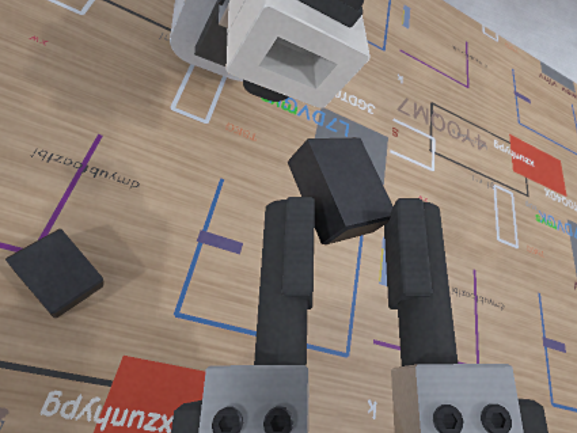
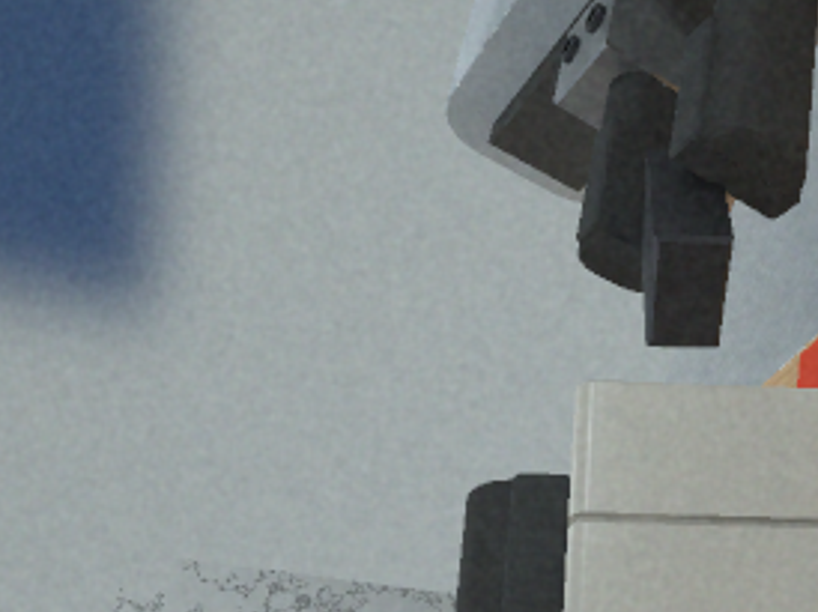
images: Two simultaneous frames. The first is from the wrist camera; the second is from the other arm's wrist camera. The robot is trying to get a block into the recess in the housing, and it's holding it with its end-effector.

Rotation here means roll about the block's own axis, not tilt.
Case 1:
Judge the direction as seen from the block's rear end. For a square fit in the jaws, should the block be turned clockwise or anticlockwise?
anticlockwise
